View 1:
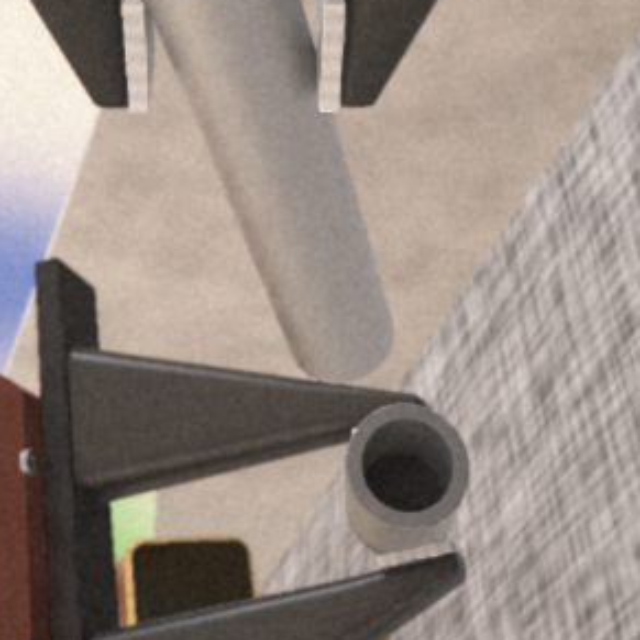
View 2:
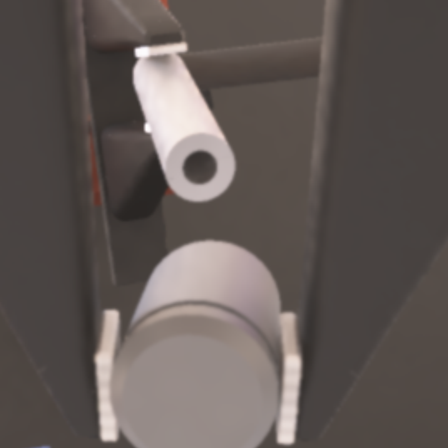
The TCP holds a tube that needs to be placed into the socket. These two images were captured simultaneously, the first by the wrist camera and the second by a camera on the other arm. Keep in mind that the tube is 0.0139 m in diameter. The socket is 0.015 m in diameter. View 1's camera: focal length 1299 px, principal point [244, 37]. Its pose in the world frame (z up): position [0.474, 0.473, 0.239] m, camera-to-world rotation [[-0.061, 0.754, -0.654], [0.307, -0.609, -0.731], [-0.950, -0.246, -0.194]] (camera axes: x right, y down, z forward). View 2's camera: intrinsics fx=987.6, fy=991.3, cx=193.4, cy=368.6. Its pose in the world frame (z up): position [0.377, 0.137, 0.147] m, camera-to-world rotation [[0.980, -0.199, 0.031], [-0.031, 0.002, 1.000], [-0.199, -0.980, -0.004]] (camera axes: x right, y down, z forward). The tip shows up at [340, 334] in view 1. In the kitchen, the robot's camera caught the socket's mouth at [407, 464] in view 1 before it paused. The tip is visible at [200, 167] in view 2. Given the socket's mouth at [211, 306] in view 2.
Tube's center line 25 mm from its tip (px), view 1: [303, 227]
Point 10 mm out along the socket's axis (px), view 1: [409, 450]
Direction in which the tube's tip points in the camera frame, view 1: [0.22, 0.66, 0.72]
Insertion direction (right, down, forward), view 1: [0.07, 0.50, 0.86]
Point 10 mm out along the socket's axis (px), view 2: [216, 285]
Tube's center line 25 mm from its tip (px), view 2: [183, 130]
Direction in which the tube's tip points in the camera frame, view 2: [0.14, 0.50, -0.86]
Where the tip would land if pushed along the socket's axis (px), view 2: [170, 241]
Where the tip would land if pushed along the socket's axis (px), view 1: [341, 435]
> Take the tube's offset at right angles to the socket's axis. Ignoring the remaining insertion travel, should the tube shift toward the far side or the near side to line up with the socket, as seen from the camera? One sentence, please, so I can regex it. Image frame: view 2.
It should shift toward the far side.
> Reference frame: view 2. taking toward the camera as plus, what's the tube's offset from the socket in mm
+7.7 mm
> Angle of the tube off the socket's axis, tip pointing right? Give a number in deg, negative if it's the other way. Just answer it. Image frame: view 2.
15
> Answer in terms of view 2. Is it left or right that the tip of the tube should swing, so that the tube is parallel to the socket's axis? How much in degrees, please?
15 deg left
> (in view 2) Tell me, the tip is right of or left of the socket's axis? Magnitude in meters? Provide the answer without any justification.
0.0086 m left
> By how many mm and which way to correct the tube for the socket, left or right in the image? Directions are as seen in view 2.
8.6 mm right
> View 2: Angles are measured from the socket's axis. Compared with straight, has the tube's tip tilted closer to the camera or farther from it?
Farther from the camera.
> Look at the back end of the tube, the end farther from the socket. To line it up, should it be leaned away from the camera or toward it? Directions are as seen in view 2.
Away
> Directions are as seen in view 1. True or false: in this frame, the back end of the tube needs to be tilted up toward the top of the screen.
False
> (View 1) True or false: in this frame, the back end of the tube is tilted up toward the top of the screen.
True
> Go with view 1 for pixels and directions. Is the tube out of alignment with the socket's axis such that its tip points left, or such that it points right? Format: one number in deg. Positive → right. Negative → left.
9
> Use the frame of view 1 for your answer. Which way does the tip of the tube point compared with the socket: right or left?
Right
